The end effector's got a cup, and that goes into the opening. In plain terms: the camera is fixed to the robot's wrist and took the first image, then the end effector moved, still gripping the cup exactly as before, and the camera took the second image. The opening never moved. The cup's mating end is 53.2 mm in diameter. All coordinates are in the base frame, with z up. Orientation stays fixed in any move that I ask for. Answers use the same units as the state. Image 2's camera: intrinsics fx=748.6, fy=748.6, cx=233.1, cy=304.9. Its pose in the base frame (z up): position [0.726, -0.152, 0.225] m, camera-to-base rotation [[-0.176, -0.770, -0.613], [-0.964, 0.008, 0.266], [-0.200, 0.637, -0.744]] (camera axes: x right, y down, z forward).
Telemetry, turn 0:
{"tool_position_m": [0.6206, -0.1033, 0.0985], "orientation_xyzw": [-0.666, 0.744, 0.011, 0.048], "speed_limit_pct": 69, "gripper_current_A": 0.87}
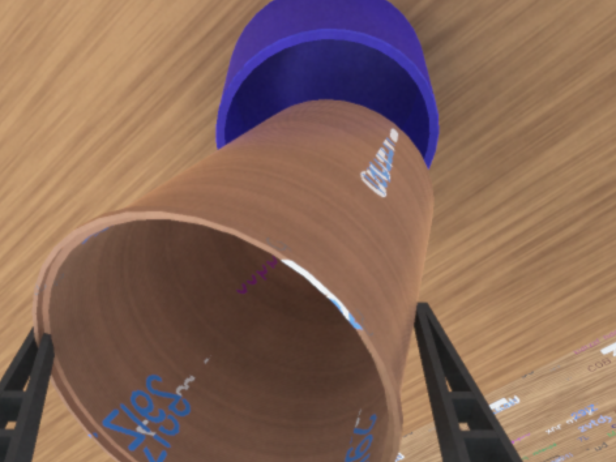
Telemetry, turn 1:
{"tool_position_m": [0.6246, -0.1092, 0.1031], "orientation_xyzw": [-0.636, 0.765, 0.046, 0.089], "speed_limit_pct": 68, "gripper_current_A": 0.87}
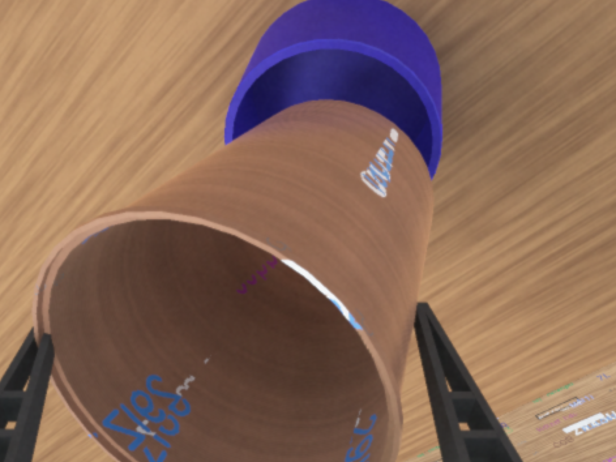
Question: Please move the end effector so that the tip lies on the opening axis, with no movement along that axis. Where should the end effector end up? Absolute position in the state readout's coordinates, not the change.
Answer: [0.6315, -0.1072, 0.1031]
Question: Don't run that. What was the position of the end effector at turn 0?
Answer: [0.6206, -0.1033, 0.0985]
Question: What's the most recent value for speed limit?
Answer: 68%
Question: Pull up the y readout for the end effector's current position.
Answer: -0.1092 m
